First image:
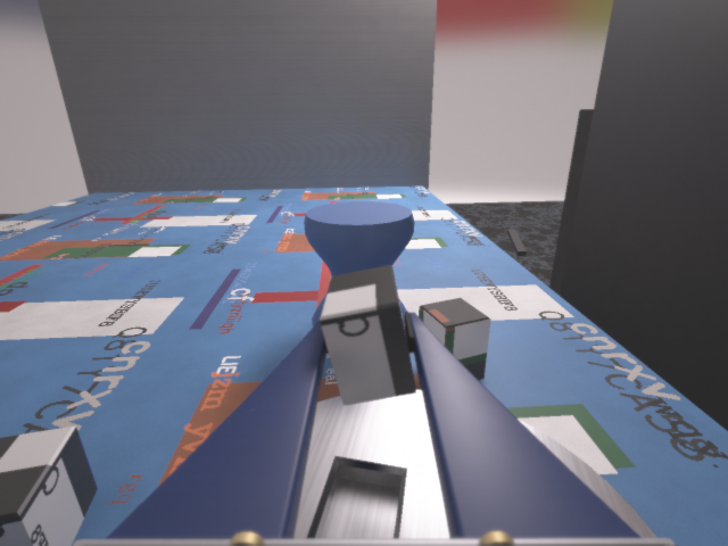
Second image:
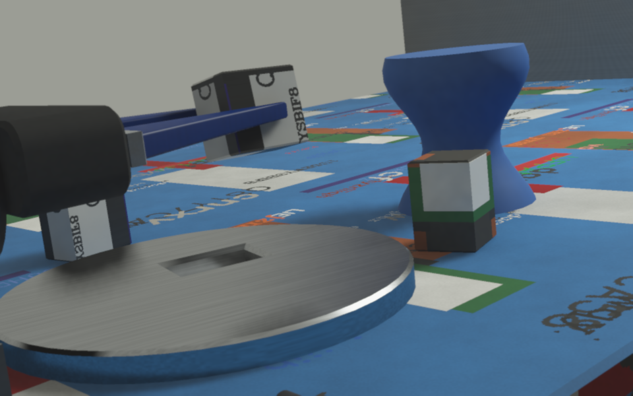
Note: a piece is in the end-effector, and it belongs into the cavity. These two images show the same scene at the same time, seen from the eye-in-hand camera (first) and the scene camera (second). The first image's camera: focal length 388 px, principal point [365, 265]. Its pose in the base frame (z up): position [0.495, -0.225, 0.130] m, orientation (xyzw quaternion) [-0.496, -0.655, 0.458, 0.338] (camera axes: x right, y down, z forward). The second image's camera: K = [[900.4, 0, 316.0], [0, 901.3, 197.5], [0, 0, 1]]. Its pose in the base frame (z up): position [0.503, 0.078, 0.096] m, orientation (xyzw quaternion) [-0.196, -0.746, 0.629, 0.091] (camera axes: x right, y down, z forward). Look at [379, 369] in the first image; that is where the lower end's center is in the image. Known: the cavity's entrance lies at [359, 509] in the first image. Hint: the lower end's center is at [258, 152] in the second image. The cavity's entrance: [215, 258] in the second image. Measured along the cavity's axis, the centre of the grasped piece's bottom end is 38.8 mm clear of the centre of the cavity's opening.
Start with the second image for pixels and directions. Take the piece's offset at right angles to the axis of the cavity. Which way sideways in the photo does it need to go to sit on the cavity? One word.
left

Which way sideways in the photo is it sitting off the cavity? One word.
right

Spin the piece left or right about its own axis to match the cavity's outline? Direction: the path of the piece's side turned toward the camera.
left

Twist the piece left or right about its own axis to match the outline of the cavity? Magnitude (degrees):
11° left

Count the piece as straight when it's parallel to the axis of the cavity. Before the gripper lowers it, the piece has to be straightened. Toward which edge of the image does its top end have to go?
Right

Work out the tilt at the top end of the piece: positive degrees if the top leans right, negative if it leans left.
-5°

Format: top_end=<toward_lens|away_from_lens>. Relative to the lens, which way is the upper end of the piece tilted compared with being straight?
top_end=away_from_lens

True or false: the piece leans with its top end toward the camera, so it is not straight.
False

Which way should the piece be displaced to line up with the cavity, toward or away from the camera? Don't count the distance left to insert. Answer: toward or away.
toward

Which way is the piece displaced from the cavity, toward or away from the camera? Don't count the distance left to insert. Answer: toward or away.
away
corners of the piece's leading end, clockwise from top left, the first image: [351, 350], [405, 340], [414, 394], [346, 405]
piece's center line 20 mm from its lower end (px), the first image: [367, 318]
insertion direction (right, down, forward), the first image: [0.01, 0.94, 0.35]
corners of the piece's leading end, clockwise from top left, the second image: [210, 162], [239, 154], [306, 142], [275, 150]
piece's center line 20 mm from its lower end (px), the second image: [247, 102]
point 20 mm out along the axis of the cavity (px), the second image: [208, 209]
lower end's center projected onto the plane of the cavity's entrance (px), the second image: [270, 247]
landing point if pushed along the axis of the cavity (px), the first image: [379, 455]
